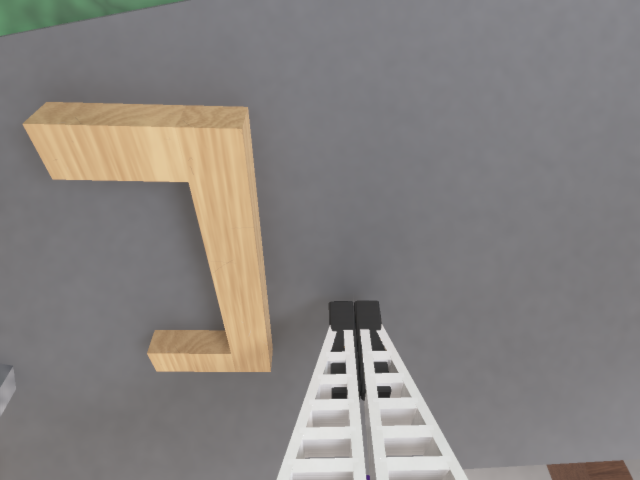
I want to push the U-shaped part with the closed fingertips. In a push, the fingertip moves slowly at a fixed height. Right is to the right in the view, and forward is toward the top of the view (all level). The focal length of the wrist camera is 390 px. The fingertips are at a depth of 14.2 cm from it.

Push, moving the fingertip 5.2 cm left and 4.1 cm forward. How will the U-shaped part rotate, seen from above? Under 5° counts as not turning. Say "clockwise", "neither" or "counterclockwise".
counterclockwise

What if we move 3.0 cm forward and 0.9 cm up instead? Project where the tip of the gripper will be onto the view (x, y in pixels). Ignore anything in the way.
(361, 270)
